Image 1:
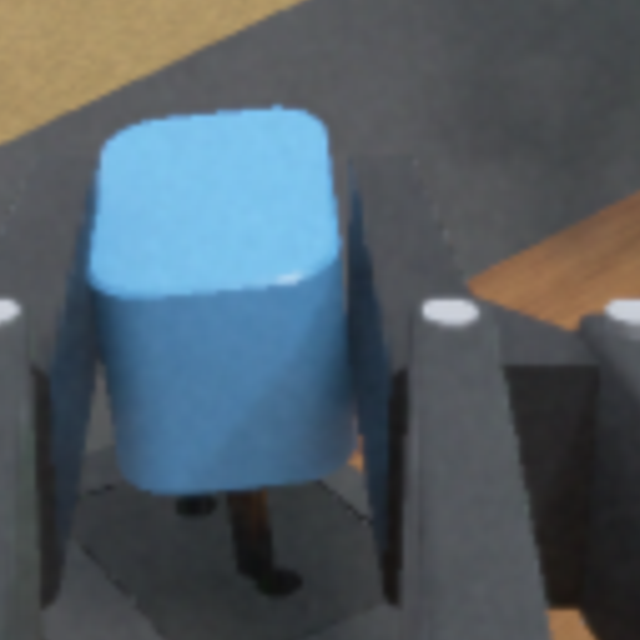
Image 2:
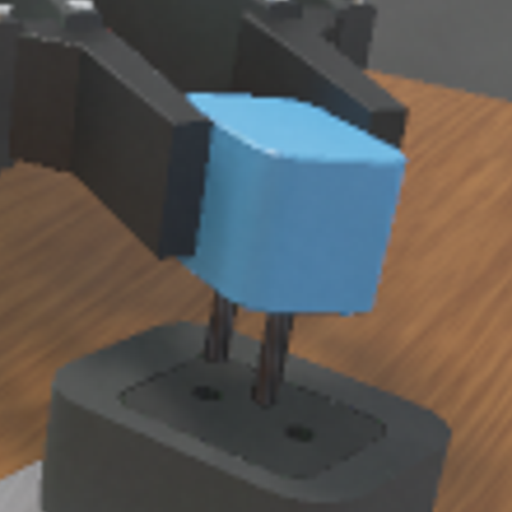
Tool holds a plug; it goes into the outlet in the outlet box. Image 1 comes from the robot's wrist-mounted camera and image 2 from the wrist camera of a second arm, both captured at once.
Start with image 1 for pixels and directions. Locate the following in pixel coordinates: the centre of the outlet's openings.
[235, 542]
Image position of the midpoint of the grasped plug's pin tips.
[254, 516]
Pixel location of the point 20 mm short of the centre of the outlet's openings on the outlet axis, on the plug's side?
[227, 398]
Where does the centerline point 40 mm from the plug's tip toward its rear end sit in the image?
[216, 221]
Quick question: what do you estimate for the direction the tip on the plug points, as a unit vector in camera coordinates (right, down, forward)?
[0.11, 0.90, 0.43]
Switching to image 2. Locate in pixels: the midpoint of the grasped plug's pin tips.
[238, 381]
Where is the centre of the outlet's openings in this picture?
[252, 413]
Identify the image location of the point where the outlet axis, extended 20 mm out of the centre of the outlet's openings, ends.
[272, 304]
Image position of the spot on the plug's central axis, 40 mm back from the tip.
[285, 148]
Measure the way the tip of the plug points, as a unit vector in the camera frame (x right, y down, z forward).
[-0.12, 0.90, 0.42]
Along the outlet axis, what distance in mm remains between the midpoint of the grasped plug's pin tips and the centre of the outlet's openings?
5 mm
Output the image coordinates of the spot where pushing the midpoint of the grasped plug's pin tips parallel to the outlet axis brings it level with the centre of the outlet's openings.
[233, 408]
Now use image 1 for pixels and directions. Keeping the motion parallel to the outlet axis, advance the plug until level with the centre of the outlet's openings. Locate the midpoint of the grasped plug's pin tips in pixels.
[256, 552]
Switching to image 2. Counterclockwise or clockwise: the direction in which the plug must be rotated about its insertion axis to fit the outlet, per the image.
counterclockwise
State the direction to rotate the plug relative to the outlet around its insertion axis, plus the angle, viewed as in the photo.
counterclockwise, 31°
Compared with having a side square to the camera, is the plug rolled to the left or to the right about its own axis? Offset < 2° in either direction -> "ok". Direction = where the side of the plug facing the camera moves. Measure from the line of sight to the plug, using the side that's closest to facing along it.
right
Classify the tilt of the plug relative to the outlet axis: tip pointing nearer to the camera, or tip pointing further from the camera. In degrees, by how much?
nearer, 5°
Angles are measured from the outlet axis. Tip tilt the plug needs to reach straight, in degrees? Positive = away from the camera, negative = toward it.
+5°
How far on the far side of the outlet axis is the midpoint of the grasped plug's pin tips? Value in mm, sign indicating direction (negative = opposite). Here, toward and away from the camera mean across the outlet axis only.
+1
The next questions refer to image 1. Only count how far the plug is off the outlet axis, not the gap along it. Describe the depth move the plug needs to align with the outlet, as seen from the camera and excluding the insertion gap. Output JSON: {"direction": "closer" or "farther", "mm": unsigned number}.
{"direction": "farther", "mm": 2}
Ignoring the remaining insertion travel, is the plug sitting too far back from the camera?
No.
